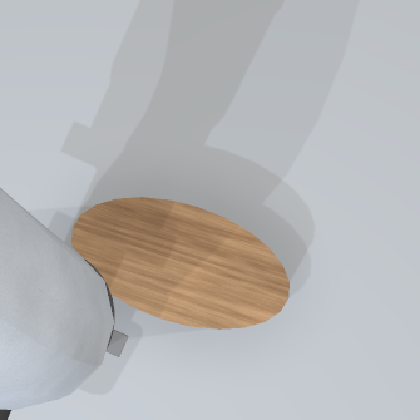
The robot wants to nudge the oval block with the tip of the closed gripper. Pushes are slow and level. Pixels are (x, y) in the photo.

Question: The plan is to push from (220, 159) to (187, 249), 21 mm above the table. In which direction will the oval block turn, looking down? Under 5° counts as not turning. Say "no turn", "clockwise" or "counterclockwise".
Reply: no turn
